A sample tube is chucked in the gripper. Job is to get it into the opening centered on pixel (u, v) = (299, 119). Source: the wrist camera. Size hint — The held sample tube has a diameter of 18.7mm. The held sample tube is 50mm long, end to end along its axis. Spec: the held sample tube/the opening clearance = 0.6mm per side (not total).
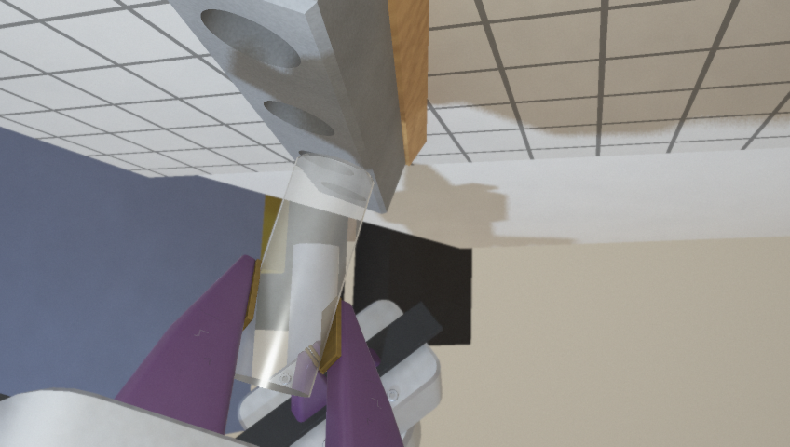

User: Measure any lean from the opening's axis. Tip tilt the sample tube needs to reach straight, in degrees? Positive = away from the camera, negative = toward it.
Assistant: -6°

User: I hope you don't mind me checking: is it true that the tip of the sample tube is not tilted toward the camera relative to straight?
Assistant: Yes

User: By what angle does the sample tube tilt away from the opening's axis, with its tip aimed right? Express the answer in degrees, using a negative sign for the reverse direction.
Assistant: -4

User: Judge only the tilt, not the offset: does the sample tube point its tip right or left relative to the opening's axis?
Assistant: Left

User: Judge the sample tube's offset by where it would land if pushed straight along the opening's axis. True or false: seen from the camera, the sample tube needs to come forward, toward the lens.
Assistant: False

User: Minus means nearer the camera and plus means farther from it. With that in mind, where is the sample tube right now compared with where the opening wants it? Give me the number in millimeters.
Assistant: -20 mm

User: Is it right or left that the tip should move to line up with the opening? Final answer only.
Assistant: Left

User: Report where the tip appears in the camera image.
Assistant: (336, 168)

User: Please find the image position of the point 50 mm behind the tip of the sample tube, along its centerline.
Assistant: (267, 384)

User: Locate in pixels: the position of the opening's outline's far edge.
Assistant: (297, 127)

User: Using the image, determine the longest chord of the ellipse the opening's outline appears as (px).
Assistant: 77 px

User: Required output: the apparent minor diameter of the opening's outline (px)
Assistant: 18 px

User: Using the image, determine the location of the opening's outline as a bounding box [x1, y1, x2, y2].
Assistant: [263, 100, 334, 135]

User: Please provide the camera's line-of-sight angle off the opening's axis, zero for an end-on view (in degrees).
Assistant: 76°

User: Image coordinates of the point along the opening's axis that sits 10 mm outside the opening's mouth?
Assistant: (285, 153)

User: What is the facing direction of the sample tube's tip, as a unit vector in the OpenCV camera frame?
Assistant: [0.27, -0.94, 0.23]

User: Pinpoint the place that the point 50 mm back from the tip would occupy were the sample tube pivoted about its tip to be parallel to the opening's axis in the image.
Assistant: (253, 376)

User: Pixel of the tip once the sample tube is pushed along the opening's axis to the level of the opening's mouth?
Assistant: (355, 120)
